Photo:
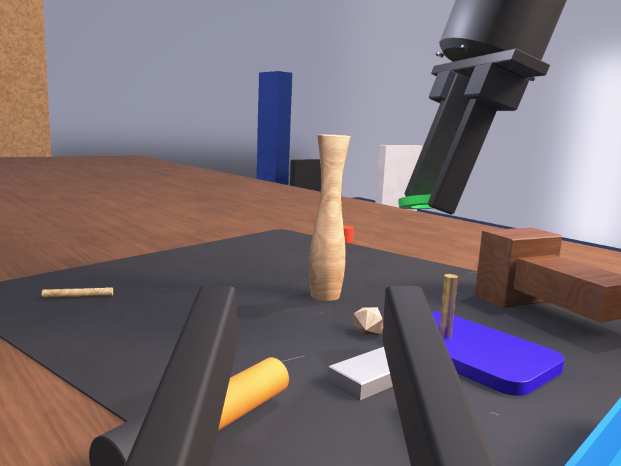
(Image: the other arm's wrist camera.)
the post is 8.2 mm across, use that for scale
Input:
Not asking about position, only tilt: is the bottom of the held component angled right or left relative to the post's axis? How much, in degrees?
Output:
8° right

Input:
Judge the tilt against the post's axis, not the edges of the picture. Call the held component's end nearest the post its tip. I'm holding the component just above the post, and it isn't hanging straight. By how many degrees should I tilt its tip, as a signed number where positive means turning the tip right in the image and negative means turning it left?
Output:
-8°

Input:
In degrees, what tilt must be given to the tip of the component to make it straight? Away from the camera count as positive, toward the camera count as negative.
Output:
+14°

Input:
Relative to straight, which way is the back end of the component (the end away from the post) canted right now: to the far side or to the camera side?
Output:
Far side
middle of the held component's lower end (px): [426, 206]
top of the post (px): [451, 276]
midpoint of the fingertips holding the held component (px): [426, 205]
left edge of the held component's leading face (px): [398, 207]
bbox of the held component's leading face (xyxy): [398, 203, 454, 209]
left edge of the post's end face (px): [444, 275]
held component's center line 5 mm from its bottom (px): [426, 198]
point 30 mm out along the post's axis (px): [456, 228]
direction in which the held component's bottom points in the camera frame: [0.03, 1.00, -0.06]
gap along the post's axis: 42.1 mm
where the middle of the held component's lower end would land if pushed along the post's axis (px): [420, 273]
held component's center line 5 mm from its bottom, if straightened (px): [427, 198]
